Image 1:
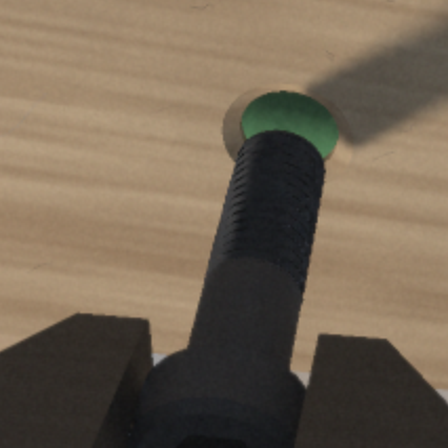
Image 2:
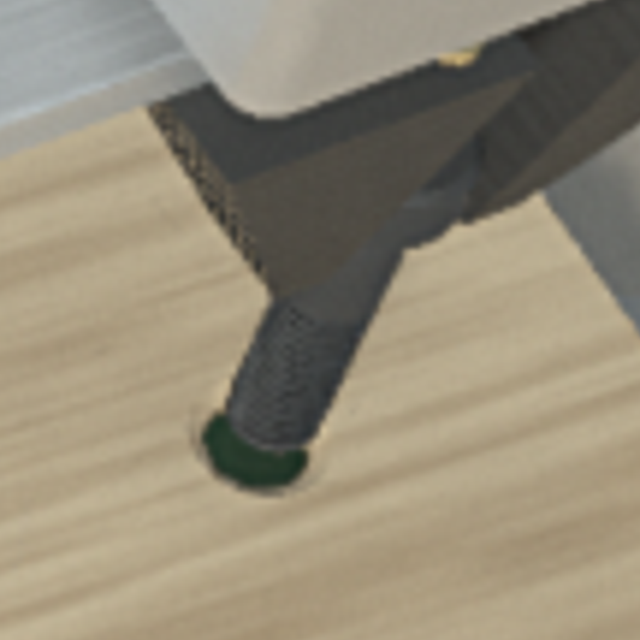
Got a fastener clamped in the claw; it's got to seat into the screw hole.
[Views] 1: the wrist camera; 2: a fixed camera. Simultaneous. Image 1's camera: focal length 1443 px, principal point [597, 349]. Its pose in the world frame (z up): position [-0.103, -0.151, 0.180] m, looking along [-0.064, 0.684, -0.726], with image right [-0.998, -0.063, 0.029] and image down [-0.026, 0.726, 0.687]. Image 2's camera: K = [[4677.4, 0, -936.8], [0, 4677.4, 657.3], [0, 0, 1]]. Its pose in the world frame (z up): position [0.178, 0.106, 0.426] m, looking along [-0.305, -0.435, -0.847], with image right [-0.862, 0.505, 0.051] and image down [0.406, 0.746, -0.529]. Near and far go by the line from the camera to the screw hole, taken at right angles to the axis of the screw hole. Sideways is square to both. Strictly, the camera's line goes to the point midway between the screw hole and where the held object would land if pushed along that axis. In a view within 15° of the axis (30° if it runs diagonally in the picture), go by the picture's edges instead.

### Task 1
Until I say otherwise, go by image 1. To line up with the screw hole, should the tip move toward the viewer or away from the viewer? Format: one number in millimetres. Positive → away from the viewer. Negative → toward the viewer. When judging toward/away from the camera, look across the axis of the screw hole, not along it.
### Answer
-0.3
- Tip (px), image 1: [281, 164]
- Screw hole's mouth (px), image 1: [288, 138]
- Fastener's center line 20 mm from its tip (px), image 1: [255, 282]
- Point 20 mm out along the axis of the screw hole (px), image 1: [263, 251]
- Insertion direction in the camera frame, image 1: [-0.03, -0.69, 0.73]
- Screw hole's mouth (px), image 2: [259, 437]
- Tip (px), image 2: [272, 414]
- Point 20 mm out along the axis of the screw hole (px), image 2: [314, 320]
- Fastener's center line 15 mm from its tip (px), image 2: [313, 325]
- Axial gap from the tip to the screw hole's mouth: 4.5 mm
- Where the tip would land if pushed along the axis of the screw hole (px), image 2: [260, 439]
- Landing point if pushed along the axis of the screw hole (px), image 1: [286, 140]
